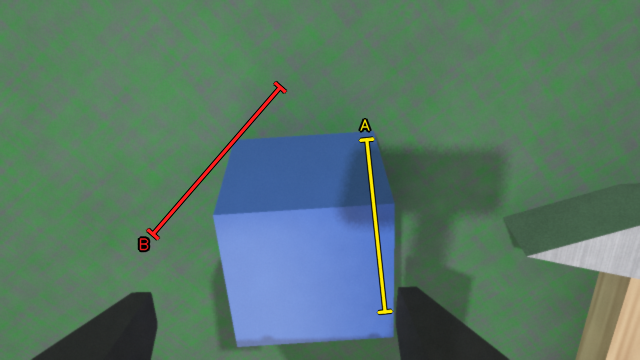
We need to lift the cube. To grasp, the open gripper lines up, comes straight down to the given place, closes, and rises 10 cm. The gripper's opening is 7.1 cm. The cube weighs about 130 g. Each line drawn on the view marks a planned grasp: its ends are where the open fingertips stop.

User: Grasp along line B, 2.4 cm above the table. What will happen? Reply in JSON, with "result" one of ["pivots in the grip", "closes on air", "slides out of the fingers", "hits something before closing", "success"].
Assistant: {"result": "slides out of the fingers"}
